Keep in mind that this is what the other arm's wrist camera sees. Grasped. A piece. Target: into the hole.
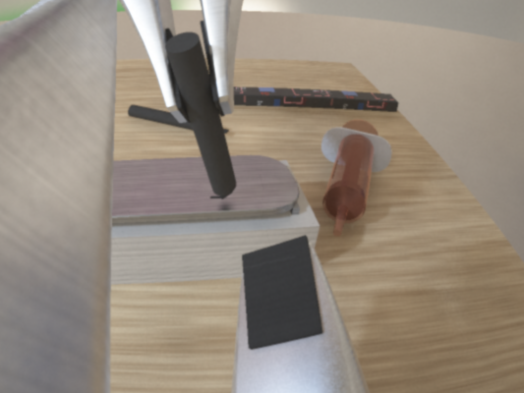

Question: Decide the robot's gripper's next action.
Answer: Swing the piece's top 11° right and 21° to the far side, pivoting on its bottom. Roll it 25° clockwise, as seen from its top. Shift the piece 3.5 mm left and 1.7 mm to the far side. Then guide it straight in.
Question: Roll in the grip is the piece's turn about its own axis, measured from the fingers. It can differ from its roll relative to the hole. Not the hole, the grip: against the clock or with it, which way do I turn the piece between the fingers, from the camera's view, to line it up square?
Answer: with
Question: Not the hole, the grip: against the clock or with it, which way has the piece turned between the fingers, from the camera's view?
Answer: against
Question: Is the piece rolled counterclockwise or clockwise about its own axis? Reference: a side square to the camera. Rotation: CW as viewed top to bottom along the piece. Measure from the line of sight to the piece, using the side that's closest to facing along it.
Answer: counterclockwise
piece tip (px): (227, 195)
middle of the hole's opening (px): (217, 197)
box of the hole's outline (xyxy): [210, 195, 225, 198]
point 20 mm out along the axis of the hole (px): (220, 152)
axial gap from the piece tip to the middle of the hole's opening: 2.3 mm
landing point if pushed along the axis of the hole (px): (226, 200)
